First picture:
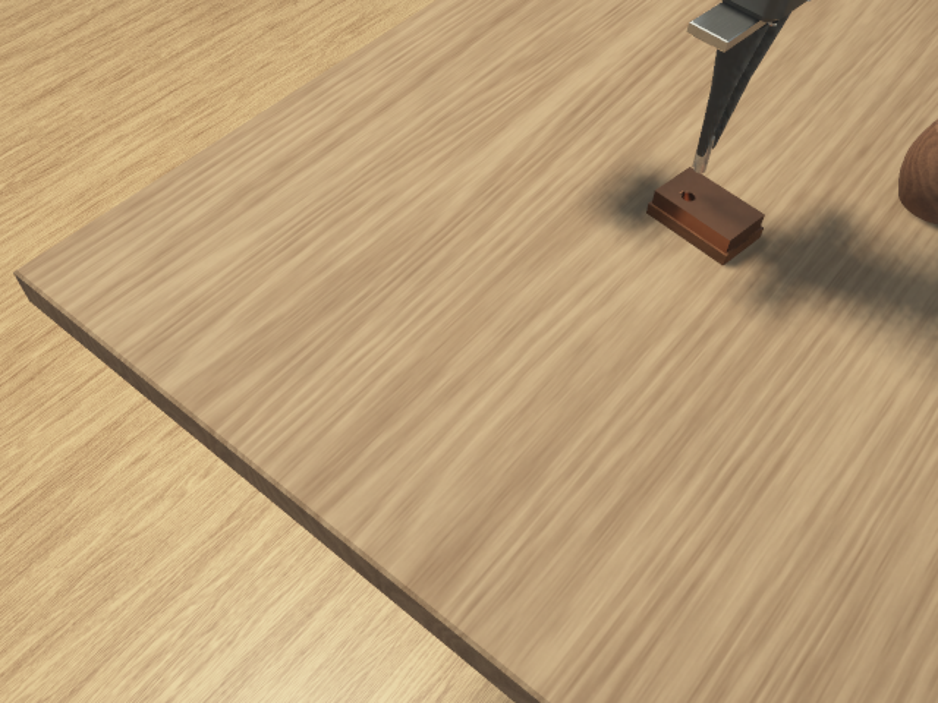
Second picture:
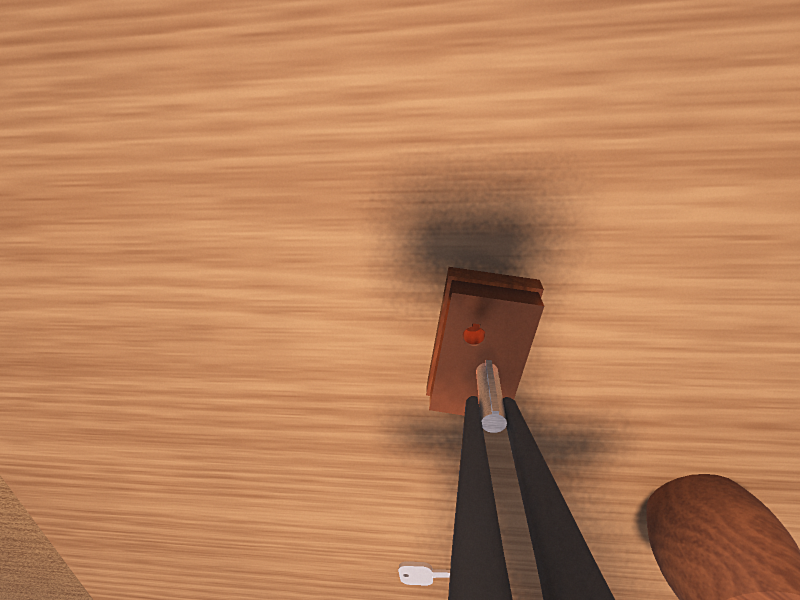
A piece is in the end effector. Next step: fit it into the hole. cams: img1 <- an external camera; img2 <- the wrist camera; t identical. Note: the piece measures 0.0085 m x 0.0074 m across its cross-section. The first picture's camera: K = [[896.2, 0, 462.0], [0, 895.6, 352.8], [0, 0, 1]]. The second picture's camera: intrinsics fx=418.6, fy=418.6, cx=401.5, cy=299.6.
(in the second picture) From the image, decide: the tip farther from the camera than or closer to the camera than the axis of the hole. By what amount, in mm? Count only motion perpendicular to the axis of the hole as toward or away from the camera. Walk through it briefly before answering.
The second picture: tip at (487,371), hole at (474,336)
The first picture: tip at (699,169), hole at (688,196)
Let g be the gap along the axis, d the offset away from the second picture's camera, and s the offset to the right in the second picture
s ≈ 3.1 mm
In the second picture it looks 12.2 mm out along the axis: 0.56 g + 0.83 d - 0.01 s = 12.2
In the first picture it looks 16.7 mm out along the axis: 0.76 g - 0.15 d + 0.63 s = 16.7
Solving: g = 19.7 mm, d = 1.5 mm
Answer: farther, 1.5 mm

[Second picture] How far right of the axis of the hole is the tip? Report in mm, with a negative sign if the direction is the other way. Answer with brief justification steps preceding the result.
Tip at (487,371), hole at (474,336)
Gap along the axis ≈ 19.7 mm
Pushed straight in, it lands at (482,338)
Its miss has a component of 8.2 px right
Scale that way ≈ 2.66 px/mm
Offset = 8.2 / 2.66 = 3.1 mm
Answer: 3.1
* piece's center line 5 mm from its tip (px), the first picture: (701,162)
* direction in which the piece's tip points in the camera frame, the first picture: [0.00, 0.61, 0.79]
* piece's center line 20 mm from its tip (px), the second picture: (492,413)
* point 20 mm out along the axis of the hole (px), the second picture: (477,369)
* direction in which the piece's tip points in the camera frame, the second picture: [0.09, -0.48, 0.87]
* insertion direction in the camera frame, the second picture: [0.09, -0.48, 0.87]
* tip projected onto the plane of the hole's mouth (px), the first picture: (692,194)

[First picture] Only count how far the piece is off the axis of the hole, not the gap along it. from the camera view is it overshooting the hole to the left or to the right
to the right
